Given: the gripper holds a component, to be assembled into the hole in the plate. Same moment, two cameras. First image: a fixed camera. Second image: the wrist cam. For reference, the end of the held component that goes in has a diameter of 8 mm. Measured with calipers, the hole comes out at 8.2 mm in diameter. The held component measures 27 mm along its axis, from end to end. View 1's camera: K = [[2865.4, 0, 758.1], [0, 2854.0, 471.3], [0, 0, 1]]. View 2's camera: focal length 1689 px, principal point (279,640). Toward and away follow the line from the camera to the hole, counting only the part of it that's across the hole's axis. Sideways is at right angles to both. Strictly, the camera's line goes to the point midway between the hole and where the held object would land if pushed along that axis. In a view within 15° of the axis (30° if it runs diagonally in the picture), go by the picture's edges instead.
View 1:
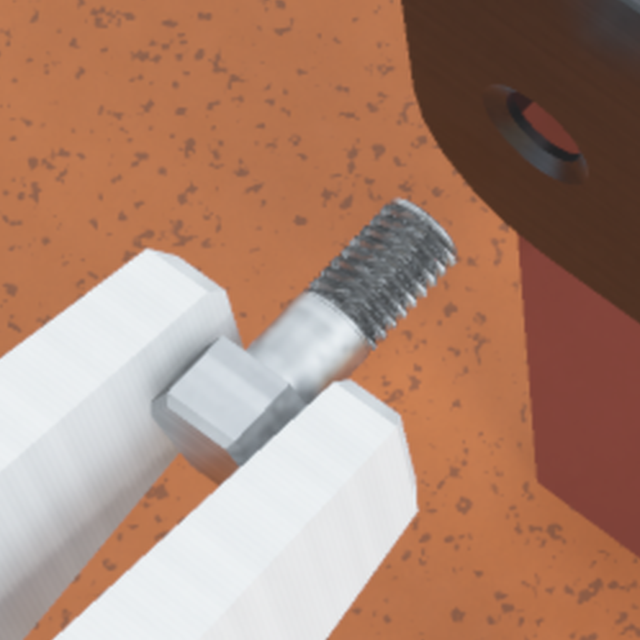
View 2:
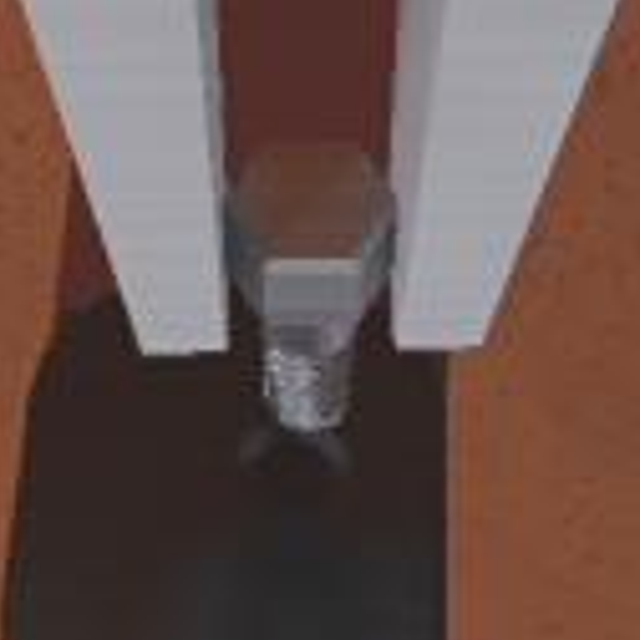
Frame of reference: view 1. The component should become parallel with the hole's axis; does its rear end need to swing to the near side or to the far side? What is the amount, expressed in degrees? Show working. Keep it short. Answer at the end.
Tip at (424,229)
20 mm back along its center line: (267,394)
If it were straight, that would be at (268,396)
The difference has a component of 1.3 px to the near side
At about 2.86 px/mm, that's 1.3 / 2.86 = 0.5 mm
Its rear end leans asin(0.5 / 20) = 1° that way, so its tip points to the far side
So: 1 degree to the far side
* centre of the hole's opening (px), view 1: (535,135)
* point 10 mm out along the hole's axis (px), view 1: (460,215)
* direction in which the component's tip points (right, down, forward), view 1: [0.61, -0.71, 0.35]
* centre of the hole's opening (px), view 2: (291,469)
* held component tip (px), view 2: (308,395)
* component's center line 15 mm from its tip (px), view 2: (309,297)
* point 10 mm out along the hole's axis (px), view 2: (291,413)
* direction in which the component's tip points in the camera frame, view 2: [0.01, 0.41, 0.91]
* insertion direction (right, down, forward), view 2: [0.01, 0.43, 0.90]
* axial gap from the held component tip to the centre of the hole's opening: 12.9 mm
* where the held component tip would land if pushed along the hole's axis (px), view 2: (306,469)
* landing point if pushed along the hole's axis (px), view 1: (521,126)
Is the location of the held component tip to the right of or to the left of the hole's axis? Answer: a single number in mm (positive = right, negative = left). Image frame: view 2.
+1.5
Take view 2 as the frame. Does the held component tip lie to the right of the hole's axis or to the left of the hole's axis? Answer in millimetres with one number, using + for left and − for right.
-1.5
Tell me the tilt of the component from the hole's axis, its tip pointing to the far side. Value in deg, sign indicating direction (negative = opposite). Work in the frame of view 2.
+1
